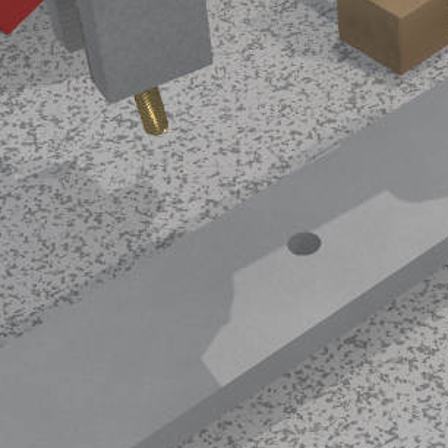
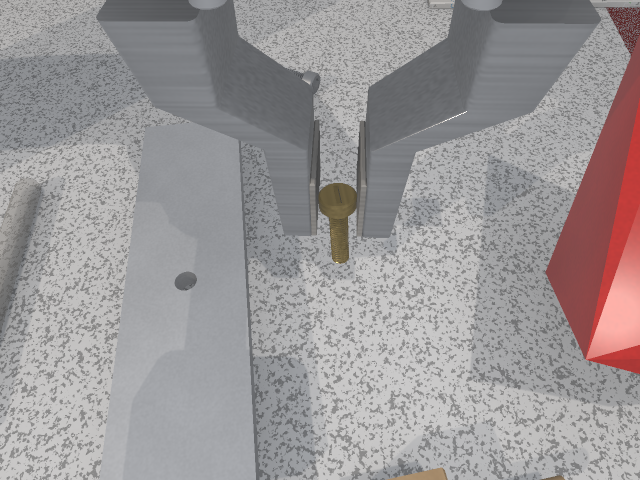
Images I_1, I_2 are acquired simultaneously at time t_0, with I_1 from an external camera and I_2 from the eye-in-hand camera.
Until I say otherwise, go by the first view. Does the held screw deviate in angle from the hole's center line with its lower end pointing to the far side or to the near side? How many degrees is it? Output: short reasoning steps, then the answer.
Lower end at (156, 126)
10 mm back along its center line: (145, 90)
If it were straight, that would be at (149, 86)
The difference has a component of 2.9 px to the near side
At about 3.31 px/mm, that's 2.9 / 3.31 = 0.9 mm
Its back end leans asin(0.9 / 10) = 5° that way, so its lower end points to the far side
Answer: 5° to the far side
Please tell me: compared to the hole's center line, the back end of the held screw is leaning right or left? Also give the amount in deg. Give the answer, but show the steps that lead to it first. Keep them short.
Lower end at (156, 126)
10 mm back along its center line: (145, 90)
If it were straight, that would be at (149, 86)
The difference has a component of 4.0 px left
At about 5.36 px/mm, that's 4.0 / 5.36 = 0.7 mm
Its back end leans asin(0.7 / 10) = 4° that way, so its lower end points right
Answer: 4° left
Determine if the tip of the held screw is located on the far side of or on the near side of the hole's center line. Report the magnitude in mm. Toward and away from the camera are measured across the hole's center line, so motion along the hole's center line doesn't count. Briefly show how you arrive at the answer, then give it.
The first view: lower end at (156, 126), hole at (304, 243)
The second view: lower end at (340, 257), hole at (185, 280)
Let g be the gap along the axis, d the offset away from the first view's camera, and s the offset to the right in the first view
s ≈ -23.9 mm
In the first view it looks 25.5 mm out along the axis: 0.72 g + 0.69 d + 0.04 s = 25.5
In the second view it looks -12.6 mm out along the axis: 0.57 g - 0.67 d - 0.47 s = -12.6
Solving: g = 1.5 mm, d = 36.8 mm
Answer: 36.8 mm to the far side
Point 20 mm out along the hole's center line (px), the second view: (165, 238)
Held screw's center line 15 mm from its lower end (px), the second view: (338, 220)
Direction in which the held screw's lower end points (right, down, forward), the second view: [0.07, 0.67, 0.74]
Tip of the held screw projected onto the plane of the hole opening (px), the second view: (340, 260)
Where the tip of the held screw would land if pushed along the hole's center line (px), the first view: (157, 132)
